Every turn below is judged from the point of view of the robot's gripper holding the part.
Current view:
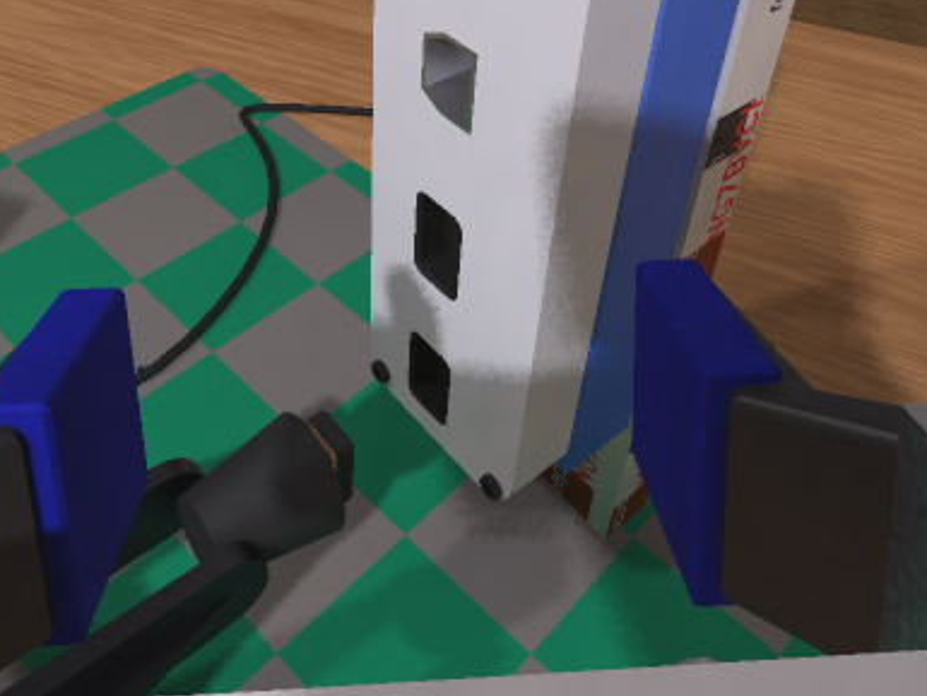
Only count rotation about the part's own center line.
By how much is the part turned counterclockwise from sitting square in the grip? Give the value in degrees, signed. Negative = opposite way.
0
